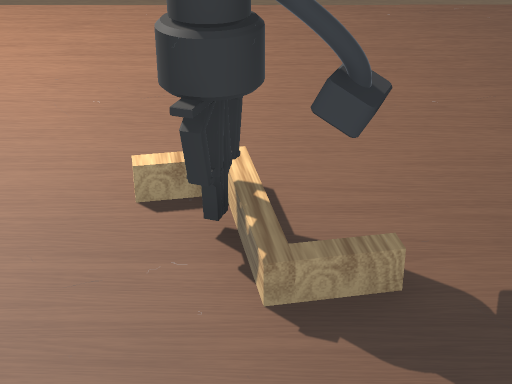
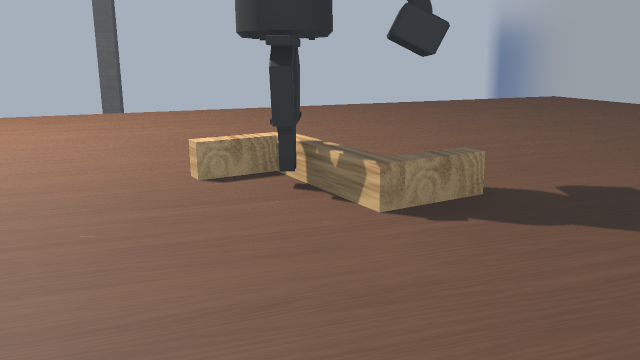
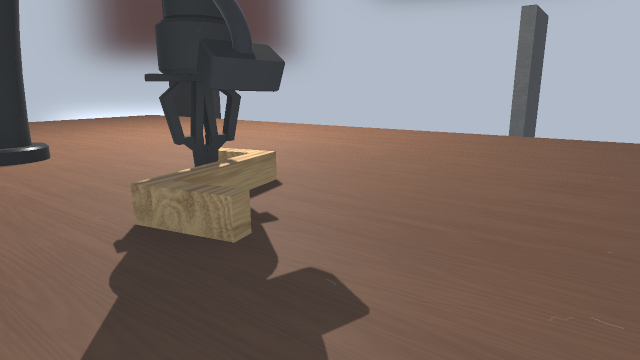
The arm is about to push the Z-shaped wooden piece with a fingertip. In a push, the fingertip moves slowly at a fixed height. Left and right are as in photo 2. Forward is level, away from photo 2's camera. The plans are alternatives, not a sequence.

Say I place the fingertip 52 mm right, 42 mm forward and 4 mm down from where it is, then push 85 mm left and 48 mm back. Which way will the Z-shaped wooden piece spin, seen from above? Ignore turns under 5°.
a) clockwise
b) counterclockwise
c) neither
b

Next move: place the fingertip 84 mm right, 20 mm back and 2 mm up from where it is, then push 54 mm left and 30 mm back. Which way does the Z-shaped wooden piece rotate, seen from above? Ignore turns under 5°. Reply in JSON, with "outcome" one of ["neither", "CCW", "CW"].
{"outcome": "CW"}

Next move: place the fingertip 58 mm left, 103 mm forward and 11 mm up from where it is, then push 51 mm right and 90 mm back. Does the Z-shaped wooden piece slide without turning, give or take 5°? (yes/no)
no

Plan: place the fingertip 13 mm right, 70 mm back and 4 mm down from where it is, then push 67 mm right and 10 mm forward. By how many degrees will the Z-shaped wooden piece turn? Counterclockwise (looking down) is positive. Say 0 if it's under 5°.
17

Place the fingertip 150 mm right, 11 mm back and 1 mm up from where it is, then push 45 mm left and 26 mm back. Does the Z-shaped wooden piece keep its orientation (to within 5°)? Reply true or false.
false

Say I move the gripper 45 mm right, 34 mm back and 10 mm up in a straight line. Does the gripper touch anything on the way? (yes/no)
yes
